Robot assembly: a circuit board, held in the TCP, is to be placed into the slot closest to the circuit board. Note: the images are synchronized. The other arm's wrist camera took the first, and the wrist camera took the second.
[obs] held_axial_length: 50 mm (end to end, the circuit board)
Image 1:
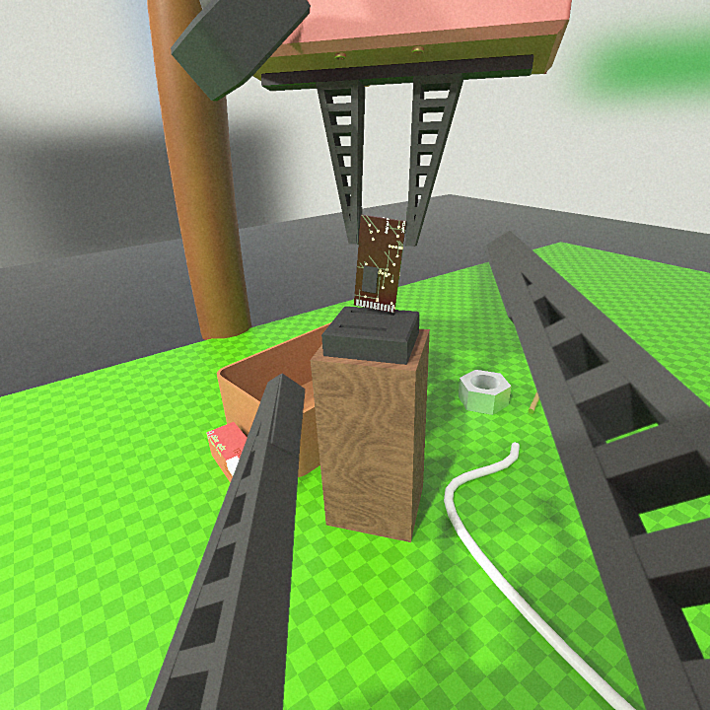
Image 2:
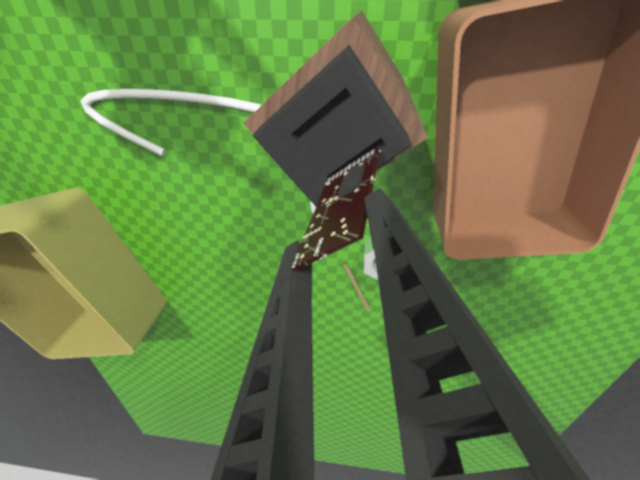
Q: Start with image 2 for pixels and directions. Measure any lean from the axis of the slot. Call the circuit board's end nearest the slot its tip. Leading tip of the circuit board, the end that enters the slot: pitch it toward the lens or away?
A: Away
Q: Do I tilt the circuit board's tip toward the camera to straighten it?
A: No.
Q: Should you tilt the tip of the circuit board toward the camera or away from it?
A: away
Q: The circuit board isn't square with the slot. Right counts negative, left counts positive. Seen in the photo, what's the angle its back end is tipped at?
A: 5°
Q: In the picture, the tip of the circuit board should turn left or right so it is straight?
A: left
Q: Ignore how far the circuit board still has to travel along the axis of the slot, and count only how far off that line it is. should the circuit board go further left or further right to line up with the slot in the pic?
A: further right
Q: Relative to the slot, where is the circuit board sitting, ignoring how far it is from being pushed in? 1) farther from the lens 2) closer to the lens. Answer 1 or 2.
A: 1
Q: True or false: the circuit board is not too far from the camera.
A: False
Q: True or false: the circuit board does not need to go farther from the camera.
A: True
